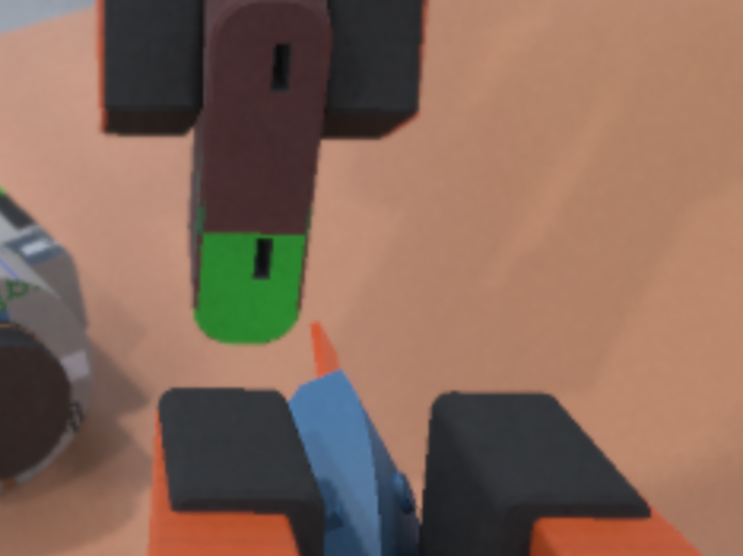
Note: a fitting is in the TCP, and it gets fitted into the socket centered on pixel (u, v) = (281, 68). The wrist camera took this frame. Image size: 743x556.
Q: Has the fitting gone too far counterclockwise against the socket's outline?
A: Yes
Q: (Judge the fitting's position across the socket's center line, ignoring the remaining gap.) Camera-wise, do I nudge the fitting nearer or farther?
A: nearer
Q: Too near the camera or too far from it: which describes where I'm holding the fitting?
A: Too far from it.
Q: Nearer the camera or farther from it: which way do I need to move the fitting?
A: Nearer the camera.
